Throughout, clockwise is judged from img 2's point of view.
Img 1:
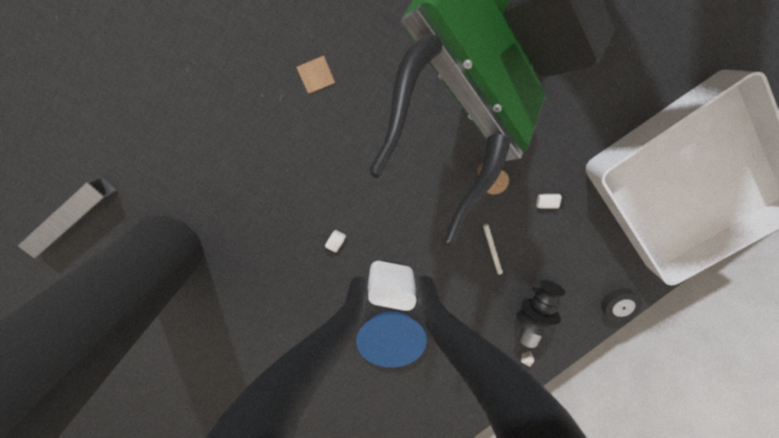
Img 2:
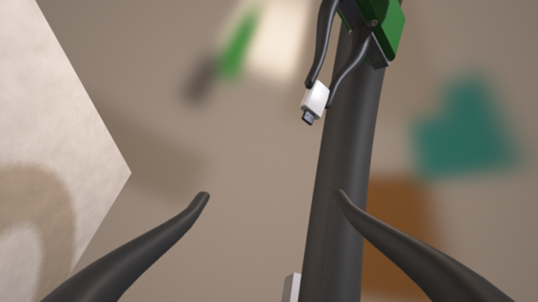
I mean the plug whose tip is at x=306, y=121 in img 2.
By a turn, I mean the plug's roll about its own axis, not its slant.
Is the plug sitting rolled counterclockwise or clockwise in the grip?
counterclockwise

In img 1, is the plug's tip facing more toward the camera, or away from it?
away
